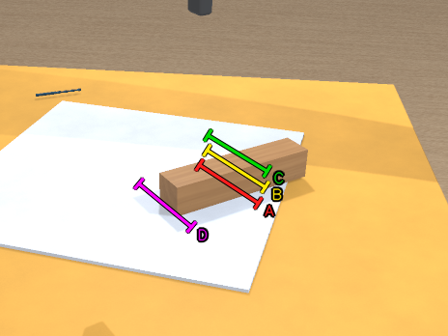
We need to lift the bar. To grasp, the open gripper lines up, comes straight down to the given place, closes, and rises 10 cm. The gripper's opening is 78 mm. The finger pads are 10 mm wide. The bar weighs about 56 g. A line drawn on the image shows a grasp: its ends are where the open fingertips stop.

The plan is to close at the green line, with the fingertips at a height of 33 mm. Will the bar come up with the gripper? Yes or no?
No
